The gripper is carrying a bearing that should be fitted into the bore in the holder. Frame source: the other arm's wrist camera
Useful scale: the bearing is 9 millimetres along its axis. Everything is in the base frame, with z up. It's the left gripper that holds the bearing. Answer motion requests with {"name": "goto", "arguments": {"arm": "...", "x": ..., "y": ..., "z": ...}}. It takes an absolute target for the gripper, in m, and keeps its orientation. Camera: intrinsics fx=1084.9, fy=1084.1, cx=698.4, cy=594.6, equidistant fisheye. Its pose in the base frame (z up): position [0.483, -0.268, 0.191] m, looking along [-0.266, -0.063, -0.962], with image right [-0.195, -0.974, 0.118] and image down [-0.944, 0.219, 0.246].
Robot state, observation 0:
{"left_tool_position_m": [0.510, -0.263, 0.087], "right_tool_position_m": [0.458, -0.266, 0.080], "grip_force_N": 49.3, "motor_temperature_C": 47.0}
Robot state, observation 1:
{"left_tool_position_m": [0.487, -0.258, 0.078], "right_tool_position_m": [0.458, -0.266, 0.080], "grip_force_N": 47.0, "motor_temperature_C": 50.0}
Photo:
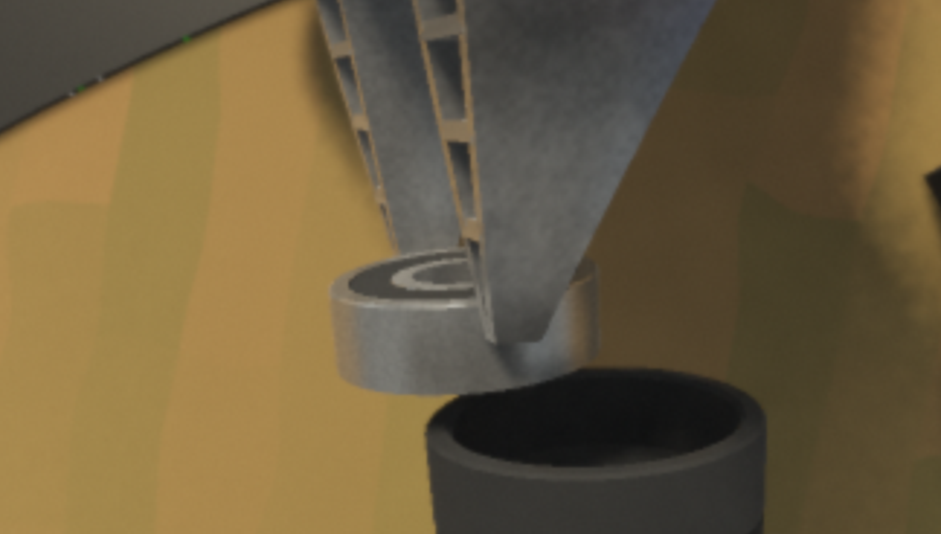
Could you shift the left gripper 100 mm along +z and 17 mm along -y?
{"name": "goto", "arguments": {"arm": "left", "x": 0.487, "y": -0.275, "z": 0.178}}
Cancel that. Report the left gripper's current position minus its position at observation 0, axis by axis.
[-0.023, 0.005, -0.009]
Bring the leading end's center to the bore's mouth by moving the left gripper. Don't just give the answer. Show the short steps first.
Now at [0.487, -0.258, 0.078]
Move by [-0.009, -0.012, 0.006]
x: 0.487 - 0.009 = 0.478
y: -0.258 - 0.012 = -0.270
z: 0.078 + 0.006 = 0.084
=> {"name": "goto", "arguments": {"arm": "left", "x": 0.478, "y": -0.270, "z": 0.084}}
